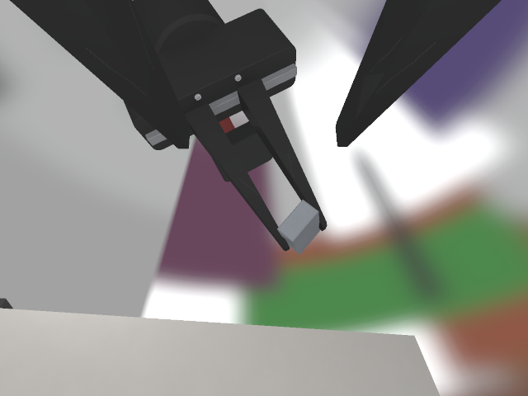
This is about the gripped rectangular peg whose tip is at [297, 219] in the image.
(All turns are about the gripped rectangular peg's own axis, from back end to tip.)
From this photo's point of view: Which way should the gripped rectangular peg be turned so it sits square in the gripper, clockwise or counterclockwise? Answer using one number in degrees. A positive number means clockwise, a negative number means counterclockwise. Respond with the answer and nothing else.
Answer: 19
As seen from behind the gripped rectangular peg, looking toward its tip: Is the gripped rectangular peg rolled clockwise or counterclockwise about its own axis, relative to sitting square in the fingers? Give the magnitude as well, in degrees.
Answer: 19 degrees clockwise
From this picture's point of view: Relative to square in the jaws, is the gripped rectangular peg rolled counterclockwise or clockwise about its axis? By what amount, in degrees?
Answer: 19 degrees counterclockwise
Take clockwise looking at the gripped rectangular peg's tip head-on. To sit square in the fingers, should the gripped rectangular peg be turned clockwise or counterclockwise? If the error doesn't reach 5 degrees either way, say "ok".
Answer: clockwise
